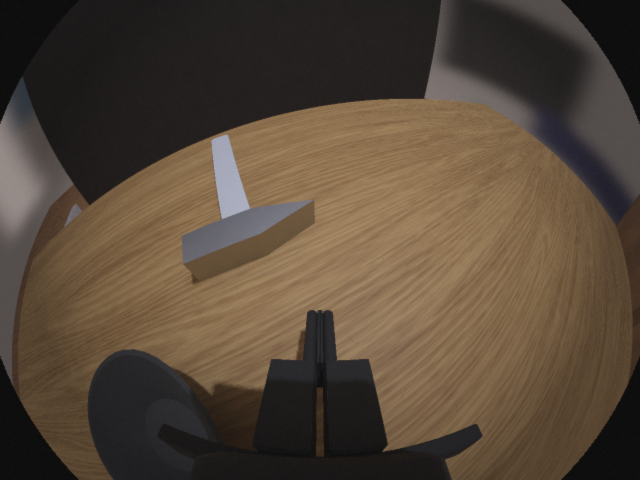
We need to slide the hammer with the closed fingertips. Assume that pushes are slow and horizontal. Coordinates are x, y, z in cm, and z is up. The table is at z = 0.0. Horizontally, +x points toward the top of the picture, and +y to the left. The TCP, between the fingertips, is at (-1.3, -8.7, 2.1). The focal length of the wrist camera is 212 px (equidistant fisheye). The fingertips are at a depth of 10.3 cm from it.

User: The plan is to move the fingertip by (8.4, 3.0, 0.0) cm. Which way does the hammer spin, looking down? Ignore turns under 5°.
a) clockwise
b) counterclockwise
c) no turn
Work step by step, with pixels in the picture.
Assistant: The push goes from (320, 323) to (279, 206).
In the picture, it goes mostly up.
The center of mass is at (237, 230). Projected to the push's height, it's at (233, 222).
The push's line passes right of the center of mass.
Pushing up, right of the center of mass, turns it counterclockwise.
Answer: b

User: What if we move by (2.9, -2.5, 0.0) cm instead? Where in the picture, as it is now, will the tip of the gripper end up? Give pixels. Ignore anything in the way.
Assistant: (362, 274)

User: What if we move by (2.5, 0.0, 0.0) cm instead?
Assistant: (319, 280)

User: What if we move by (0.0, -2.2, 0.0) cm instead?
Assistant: (362, 322)

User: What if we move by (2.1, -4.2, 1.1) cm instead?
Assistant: (398, 276)

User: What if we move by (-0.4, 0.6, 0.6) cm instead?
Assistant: (307, 328)

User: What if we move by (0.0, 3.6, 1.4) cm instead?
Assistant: (243, 313)
